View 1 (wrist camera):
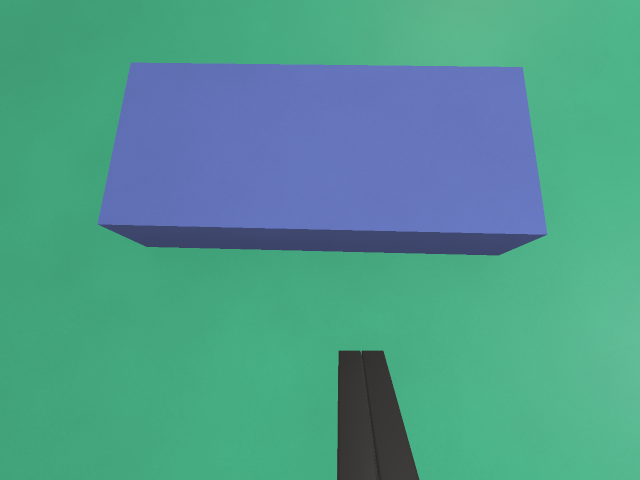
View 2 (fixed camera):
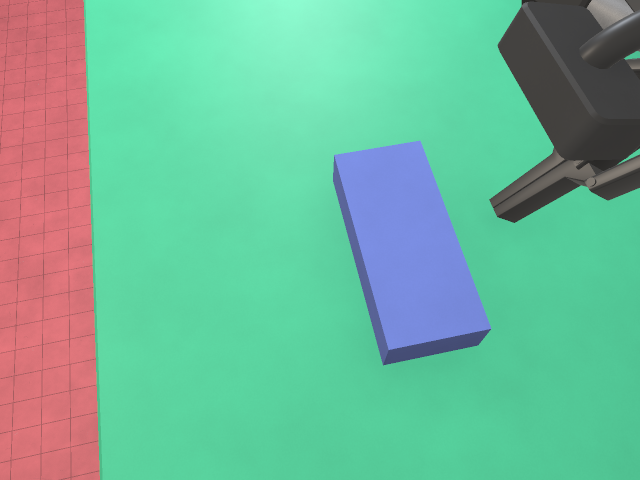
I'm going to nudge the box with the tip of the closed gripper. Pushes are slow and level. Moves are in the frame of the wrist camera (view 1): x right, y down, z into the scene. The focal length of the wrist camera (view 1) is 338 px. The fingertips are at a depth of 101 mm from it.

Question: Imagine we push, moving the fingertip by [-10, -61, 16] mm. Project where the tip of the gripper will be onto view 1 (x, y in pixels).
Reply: [325, 180]

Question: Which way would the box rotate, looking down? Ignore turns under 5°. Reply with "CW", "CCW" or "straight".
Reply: straight

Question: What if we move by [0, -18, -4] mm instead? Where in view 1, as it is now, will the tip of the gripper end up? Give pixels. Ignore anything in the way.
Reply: [360, 319]
